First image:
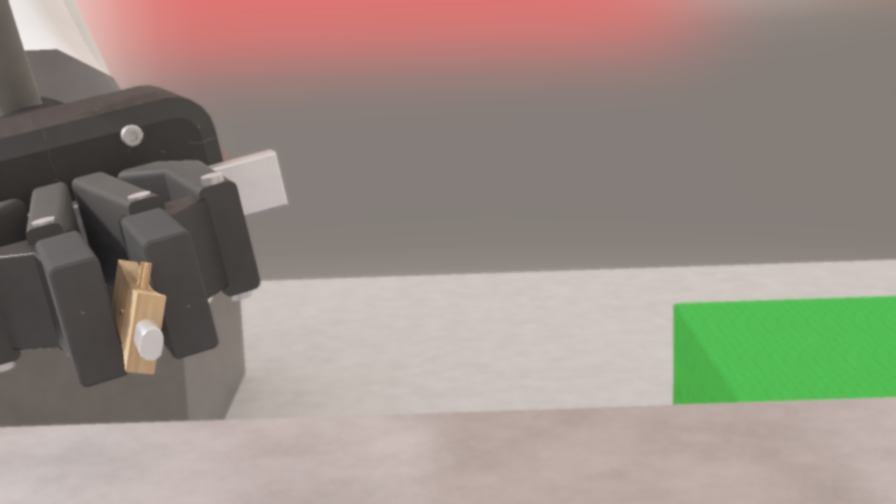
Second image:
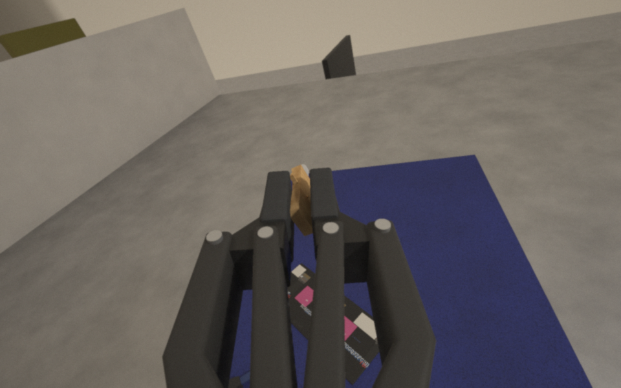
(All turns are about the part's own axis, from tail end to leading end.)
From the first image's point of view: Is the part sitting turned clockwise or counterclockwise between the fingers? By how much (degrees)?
Clockwise, 23 degrees
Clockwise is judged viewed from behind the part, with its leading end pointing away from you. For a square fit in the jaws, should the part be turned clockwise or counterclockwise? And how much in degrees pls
Clockwise, 23 degrees
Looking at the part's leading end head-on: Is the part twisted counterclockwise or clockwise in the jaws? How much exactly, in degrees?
Clockwise, 23 degrees
